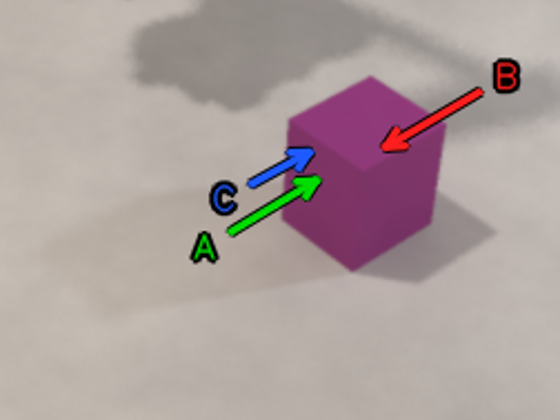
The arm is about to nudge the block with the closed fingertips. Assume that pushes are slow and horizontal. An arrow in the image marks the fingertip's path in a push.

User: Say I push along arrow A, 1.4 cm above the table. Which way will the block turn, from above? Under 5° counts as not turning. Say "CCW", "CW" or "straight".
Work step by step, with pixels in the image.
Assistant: The push goes from (231, 231) to (316, 180).
In the image, it goes mostly right.
The center of mass is at (361, 172). Projected to the push's height, it's at (359, 194).
The push's line passes above the center of mass.
Pushing right, above the center of mass, turns it clockwise.
Answer: CW
